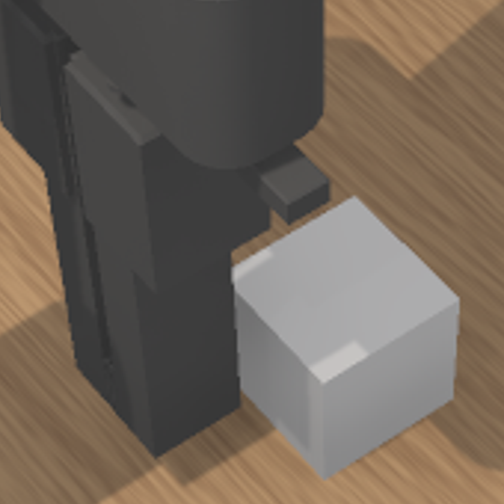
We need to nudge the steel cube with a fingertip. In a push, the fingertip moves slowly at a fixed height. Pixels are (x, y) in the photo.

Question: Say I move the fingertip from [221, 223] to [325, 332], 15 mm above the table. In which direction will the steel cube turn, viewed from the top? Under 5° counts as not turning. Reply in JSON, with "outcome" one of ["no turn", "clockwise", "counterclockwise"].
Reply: {"outcome": "no turn"}
